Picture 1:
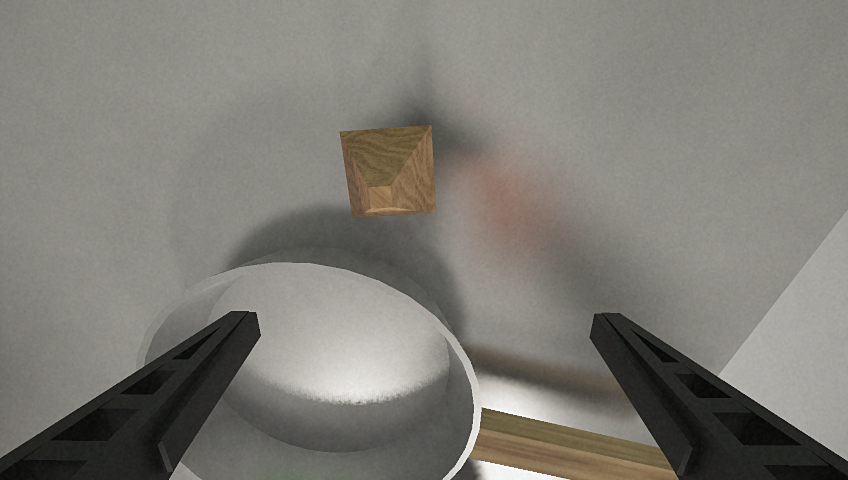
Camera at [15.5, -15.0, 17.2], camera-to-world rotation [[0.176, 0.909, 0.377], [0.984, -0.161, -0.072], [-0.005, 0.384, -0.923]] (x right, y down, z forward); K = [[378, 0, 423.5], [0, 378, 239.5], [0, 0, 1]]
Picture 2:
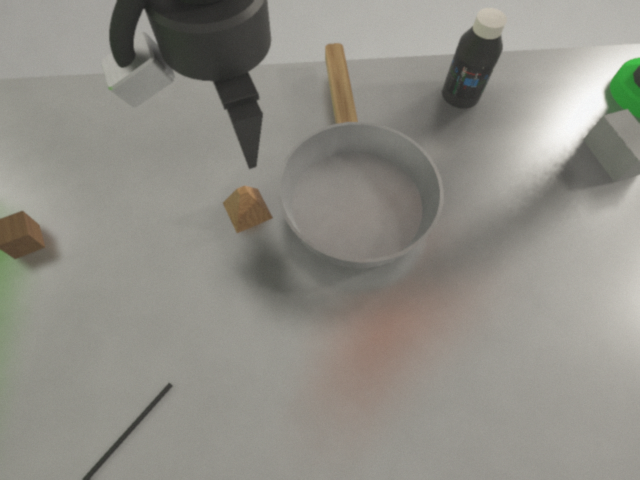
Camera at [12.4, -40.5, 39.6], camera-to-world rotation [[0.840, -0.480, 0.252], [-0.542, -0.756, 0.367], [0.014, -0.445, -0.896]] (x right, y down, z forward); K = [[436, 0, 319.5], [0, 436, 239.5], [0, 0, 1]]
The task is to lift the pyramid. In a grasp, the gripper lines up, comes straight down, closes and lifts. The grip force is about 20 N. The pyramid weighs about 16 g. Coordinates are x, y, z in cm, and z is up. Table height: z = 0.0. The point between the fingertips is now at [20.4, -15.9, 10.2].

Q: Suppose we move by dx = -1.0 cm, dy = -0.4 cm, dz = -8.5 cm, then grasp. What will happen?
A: It's held firmly, and lifts cleanly.

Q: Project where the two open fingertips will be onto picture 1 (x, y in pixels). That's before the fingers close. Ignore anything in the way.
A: [325, 185] and [500, 186]

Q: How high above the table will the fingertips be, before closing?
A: 1.8 cm
